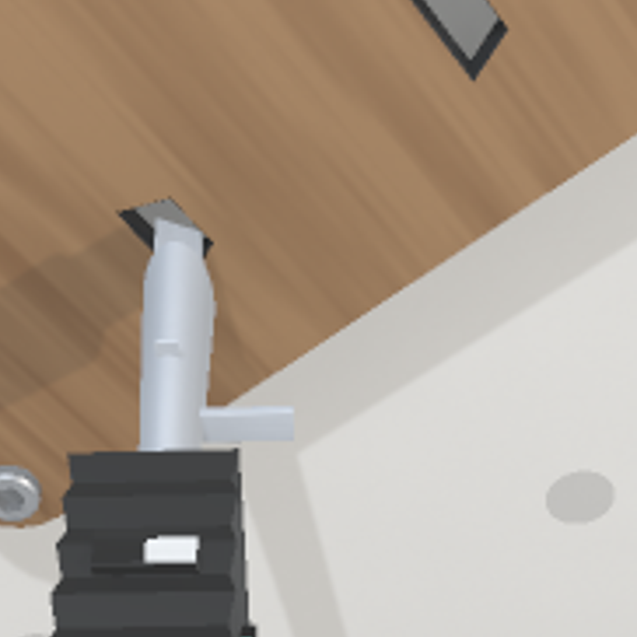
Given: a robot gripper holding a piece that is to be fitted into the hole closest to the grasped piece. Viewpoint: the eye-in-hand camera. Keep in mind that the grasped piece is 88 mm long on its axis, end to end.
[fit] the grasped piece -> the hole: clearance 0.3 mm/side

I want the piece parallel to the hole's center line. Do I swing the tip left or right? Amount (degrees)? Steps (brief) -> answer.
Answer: Tip at (182, 256)
30 mm back along its center line: (167, 497)
If it were straight, that would be at (166, 484)
The difference has a component of 2.0 px right
At about 13.73 px/mm, that's 2.0 / 13.73 = 0.1 mm
Its tail end leans asin(0.1 / 30) = 0° that way
Answer: 0 degrees

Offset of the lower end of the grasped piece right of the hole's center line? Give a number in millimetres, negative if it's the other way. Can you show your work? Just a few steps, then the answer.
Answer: Tip at (182, 256), hole at (172, 235)
Gap along the axis ≈ 1.4 mm
Pushed straight in, it lands at (182, 247)
Its miss has a component of 11.5 px right
Scale that way ≈ 11.8 px/mm
Offset = 11.5 / 11.8 = 1.0 mm
Answer: 1.0

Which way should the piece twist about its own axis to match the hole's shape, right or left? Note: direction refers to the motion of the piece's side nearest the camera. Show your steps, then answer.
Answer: Across its tip, its midline runs from (160, 257) to (203, 255)
Matched to the hole, that would run from (165, 267) to (198, 244)
So it's rolled about 37° right
Answer: Left

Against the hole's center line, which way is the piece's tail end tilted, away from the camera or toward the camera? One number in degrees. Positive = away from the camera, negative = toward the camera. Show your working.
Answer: If it were straight, the piece would be seen about 32° from end-on
It's seen about 35° from end-on
Its tail end leans 35 - 32 = 3° away from the camera, so its tip points toward the camera
Answer: 3

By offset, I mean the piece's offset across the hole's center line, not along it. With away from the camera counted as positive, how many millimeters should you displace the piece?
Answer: -1.0 mm

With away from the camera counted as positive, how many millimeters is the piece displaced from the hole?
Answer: 1.0 mm

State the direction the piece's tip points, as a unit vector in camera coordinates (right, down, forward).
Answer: [0.01, -0.76, 0.65]

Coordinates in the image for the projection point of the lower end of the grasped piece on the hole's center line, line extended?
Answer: (171, 244)
